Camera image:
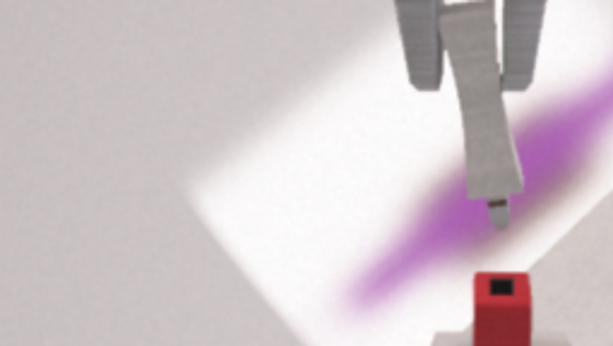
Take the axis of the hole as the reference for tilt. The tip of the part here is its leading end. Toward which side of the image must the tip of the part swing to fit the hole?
Left
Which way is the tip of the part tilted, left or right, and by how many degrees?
Right, 8.8 degrees
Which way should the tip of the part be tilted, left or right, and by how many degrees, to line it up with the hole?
Left, 8.8 degrees
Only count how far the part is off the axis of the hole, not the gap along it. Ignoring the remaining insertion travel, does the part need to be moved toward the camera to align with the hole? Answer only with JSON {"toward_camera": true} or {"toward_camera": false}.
{"toward_camera": false}
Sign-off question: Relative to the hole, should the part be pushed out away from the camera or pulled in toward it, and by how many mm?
Out away from the camera, 2.8 mm
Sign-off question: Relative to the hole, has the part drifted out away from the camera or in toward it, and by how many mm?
In toward the camera, 2.8 mm
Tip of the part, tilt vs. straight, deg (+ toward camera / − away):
-4.1°
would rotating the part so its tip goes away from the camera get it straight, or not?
no
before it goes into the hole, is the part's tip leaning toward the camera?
no
